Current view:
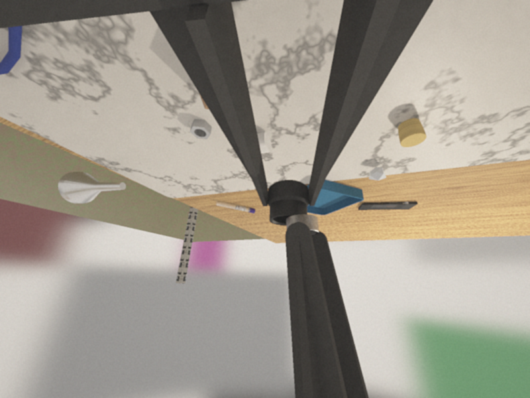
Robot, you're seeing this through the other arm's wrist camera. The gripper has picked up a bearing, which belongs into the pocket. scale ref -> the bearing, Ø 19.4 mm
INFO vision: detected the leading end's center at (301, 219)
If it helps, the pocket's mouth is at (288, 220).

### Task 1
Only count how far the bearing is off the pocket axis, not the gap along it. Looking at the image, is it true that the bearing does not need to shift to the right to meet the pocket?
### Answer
Yes
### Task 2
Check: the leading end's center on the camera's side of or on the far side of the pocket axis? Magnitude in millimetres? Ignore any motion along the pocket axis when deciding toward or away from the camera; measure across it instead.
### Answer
Hard to tell from this view: somewhere between 11.0 mm to the camera's side and 1.0 mm to the camera's side. A closer look or another angle would help.
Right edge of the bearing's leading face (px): (317, 218)
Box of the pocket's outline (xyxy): [272, 216, 303, 225]
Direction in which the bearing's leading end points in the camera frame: [-0.01, -0.92, 0.39]
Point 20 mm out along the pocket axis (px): (288, 252)
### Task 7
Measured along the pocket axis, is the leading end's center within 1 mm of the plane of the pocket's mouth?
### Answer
Yes
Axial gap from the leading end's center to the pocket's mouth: 0.6 mm
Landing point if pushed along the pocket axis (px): (301, 218)
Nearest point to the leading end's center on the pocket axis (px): (288, 221)
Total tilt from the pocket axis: 3°
